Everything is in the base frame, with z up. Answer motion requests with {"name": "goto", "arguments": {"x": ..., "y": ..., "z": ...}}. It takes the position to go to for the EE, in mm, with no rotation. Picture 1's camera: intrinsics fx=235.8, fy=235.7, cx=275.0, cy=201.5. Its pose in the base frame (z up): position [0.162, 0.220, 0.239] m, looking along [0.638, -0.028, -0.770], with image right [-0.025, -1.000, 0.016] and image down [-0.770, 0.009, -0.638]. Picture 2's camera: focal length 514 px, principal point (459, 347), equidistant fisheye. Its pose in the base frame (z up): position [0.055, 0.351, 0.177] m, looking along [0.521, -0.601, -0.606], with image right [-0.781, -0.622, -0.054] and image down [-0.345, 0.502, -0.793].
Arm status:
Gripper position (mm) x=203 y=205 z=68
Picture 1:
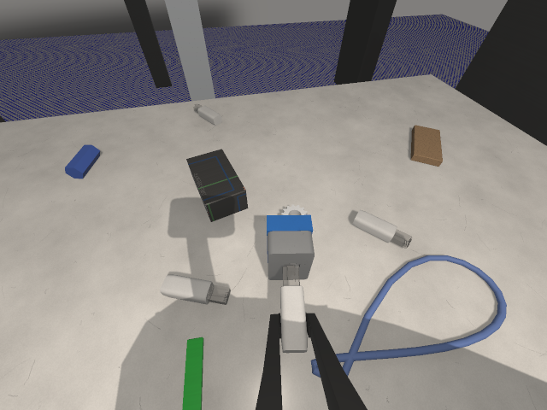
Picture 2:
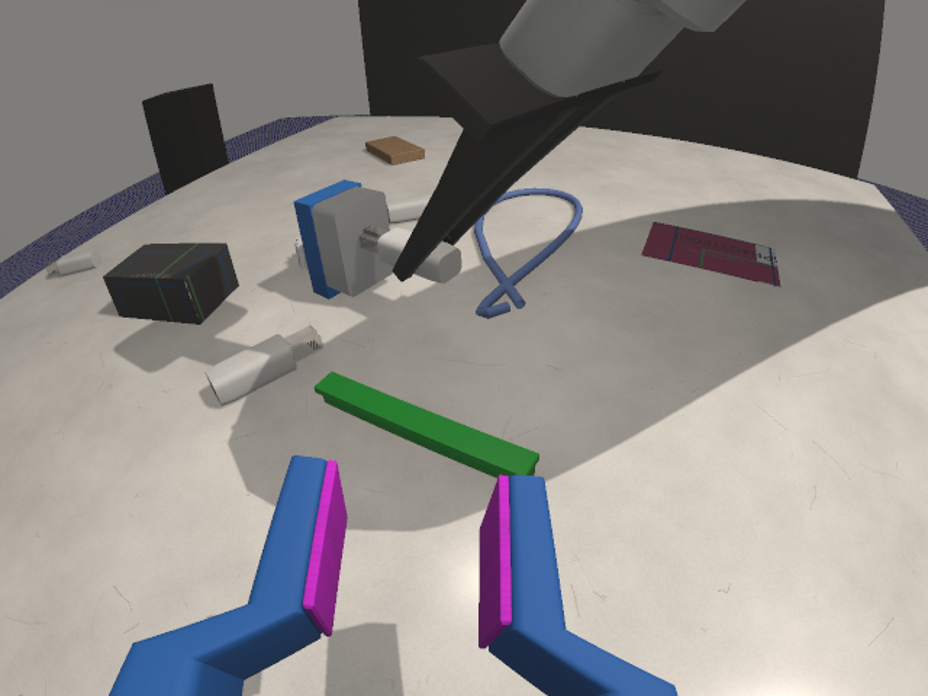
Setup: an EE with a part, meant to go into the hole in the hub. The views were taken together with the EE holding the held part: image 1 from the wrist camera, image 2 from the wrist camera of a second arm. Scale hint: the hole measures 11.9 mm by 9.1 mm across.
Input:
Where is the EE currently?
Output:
x=203 y=205 z=68
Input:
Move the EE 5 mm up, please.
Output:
{"name": "goto", "arguments": {"x": 203, "y": 205, "z": 73}}
